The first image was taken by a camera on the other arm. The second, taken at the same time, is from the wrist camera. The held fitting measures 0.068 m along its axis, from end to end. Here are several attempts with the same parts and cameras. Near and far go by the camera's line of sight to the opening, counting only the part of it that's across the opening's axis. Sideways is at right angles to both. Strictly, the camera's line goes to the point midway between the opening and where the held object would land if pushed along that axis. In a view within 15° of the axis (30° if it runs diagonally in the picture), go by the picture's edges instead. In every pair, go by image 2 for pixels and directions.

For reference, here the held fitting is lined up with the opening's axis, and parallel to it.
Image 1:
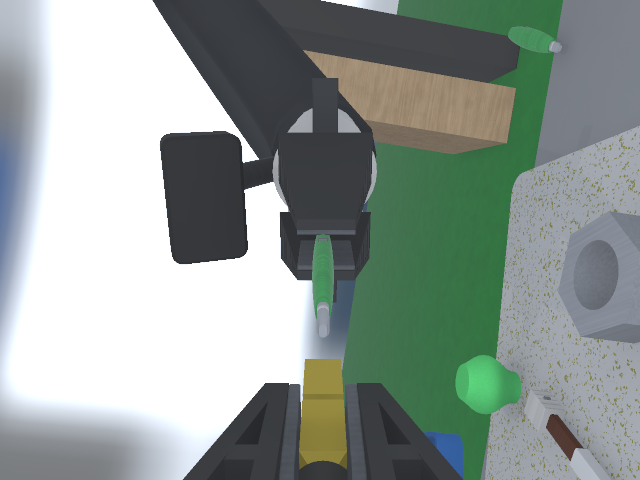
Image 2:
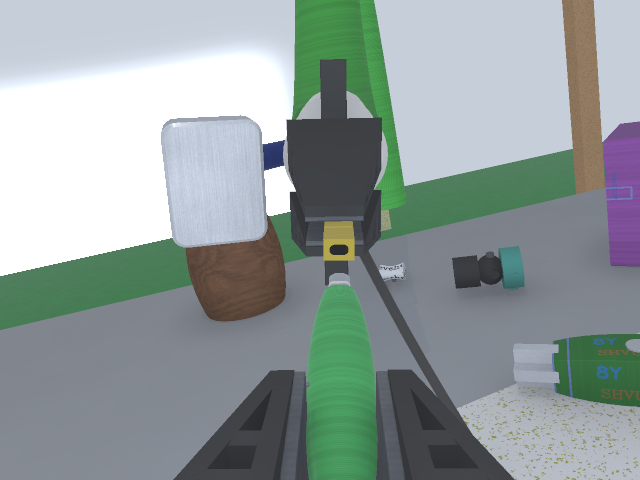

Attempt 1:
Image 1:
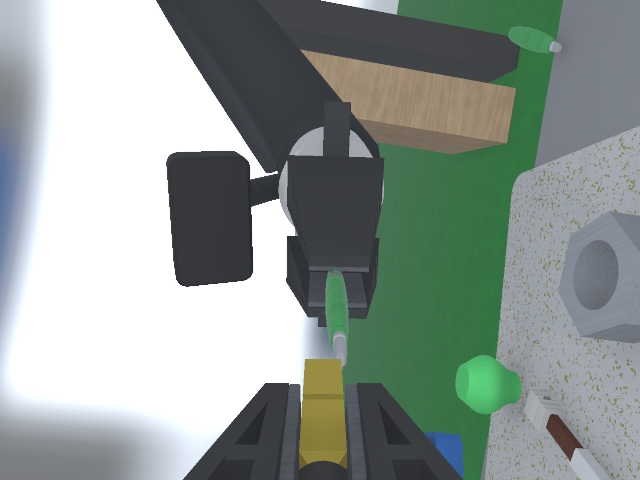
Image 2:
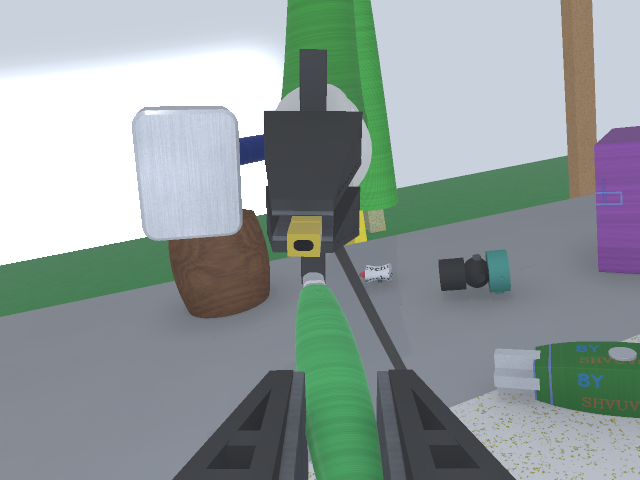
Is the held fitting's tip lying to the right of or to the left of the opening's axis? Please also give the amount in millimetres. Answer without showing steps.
3.2 mm right
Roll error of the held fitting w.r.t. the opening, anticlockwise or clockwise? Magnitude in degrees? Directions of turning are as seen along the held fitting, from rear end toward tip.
1.6° anticlockwise
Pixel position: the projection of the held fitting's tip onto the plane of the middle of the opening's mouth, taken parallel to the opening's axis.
[314, 257]

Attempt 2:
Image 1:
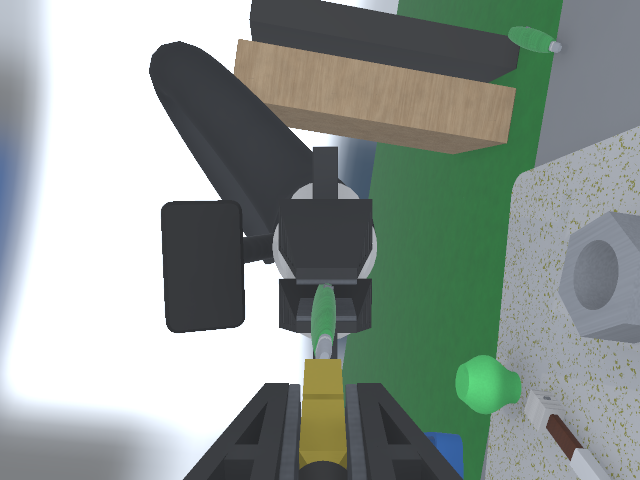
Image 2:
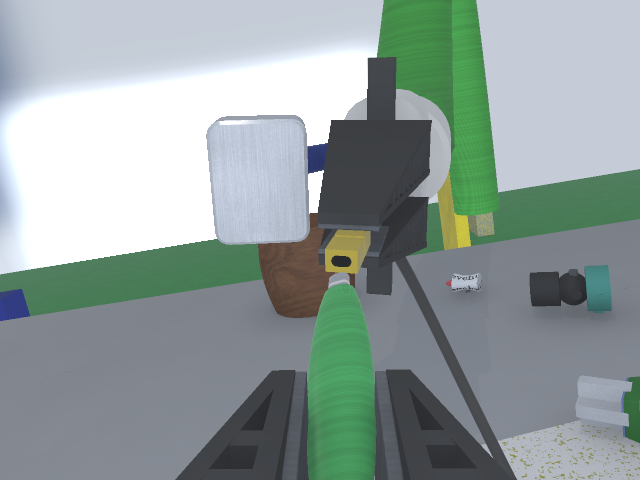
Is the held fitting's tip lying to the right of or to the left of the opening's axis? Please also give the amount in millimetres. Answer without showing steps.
1.2 mm right
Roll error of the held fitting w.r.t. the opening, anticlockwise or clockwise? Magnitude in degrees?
16.2° anticlockwise
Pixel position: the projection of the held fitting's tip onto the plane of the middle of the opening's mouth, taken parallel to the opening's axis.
[346, 262]

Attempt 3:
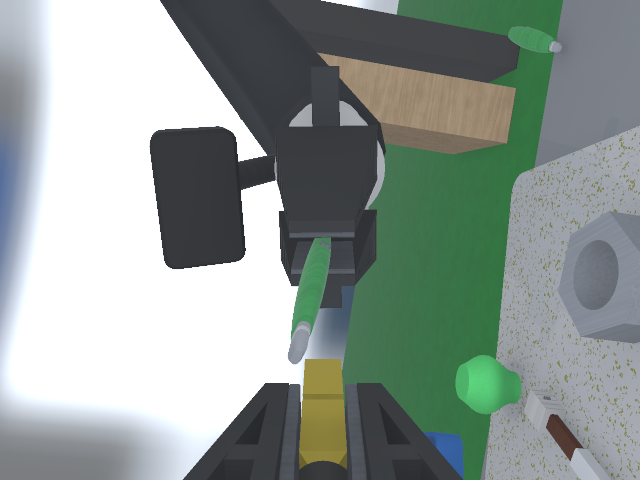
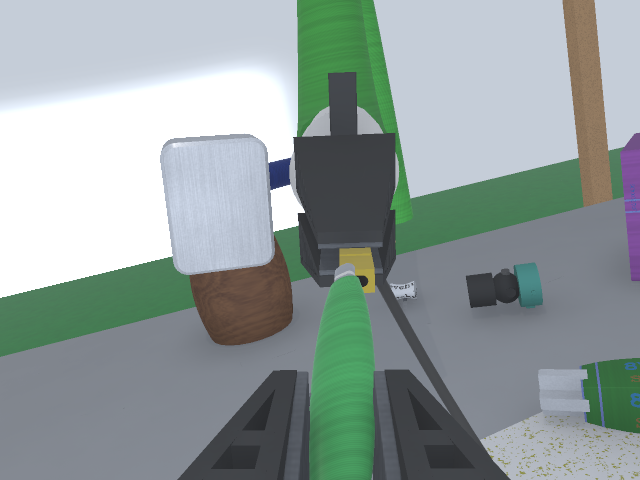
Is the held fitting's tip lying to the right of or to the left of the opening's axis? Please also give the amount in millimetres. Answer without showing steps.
2.7 mm left
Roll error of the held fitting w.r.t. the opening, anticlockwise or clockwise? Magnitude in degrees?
25.0° anticlockwise
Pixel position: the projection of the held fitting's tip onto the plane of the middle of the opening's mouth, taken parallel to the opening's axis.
[344, 263]

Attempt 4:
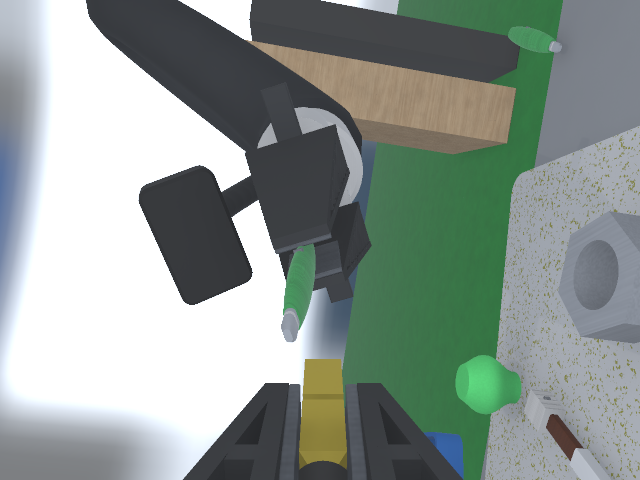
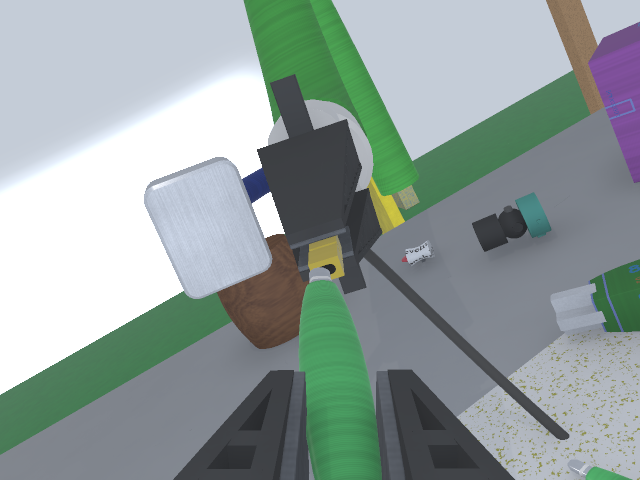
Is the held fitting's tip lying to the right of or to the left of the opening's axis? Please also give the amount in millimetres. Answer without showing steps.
1.8 mm left
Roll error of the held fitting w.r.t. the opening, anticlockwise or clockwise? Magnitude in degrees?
17.2° clockwise
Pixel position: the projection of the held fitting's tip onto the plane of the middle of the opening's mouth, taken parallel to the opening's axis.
[319, 246]

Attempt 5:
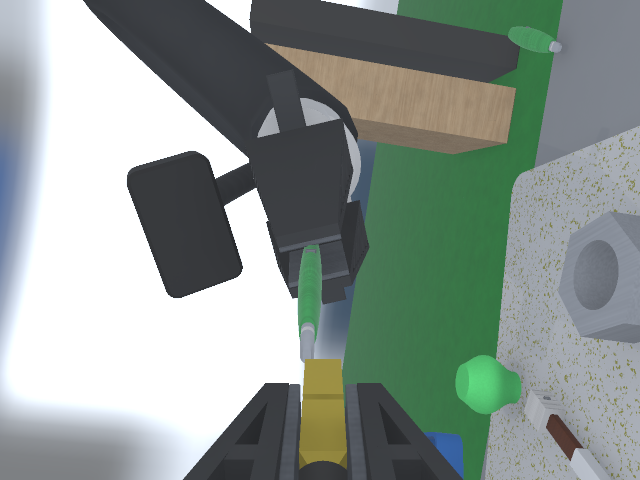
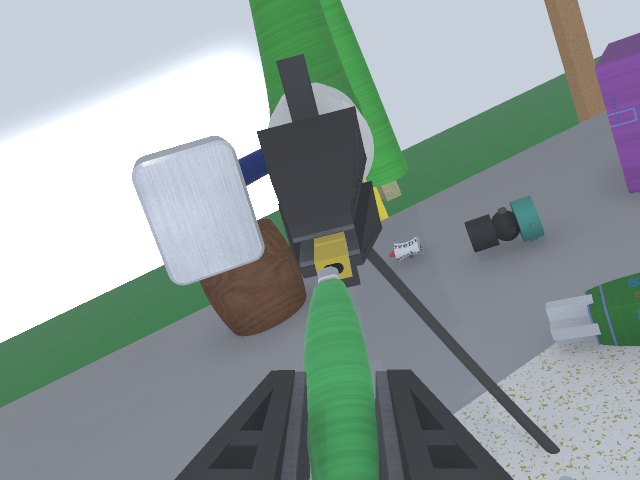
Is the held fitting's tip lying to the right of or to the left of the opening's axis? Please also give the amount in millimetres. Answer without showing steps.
1.4 mm left
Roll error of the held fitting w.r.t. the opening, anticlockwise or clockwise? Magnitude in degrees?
0.3° anticlockwise
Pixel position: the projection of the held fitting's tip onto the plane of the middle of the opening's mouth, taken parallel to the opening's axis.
[326, 259]
